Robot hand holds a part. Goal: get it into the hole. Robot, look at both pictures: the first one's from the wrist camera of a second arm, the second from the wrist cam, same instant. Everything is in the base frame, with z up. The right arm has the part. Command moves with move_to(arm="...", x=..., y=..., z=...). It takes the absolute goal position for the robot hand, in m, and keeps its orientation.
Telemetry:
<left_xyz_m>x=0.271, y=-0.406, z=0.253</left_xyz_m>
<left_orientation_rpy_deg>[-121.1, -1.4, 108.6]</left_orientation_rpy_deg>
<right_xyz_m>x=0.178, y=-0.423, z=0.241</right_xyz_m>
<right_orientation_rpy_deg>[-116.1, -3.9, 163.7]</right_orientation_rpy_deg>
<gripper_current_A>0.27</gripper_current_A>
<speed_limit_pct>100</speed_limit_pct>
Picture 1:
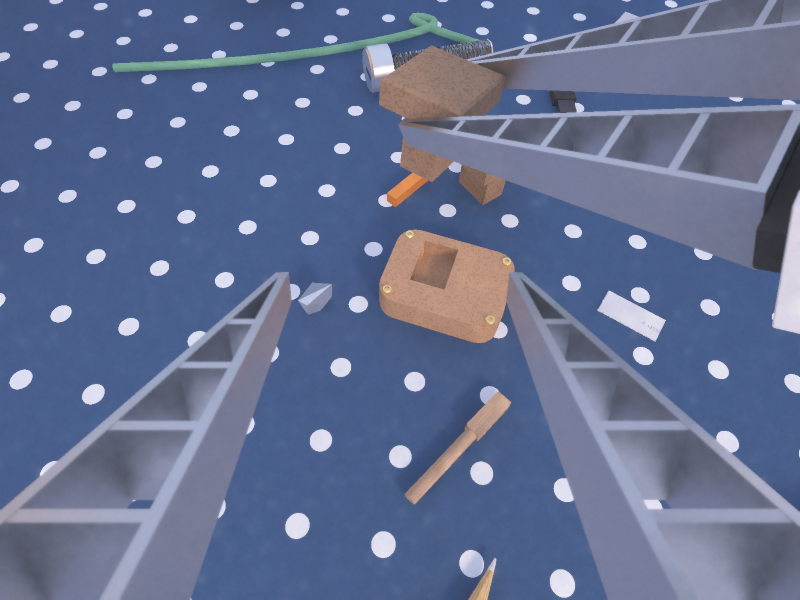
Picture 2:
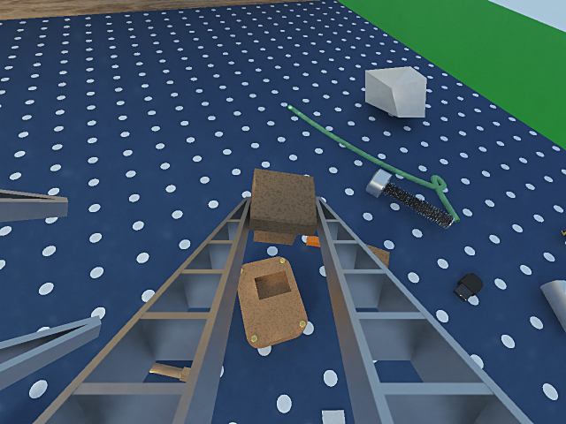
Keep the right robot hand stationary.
move_to(arm="right", x=0.178, y=-0.423, z=0.241)
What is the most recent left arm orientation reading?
[-121.1, -1.4, 108.6]
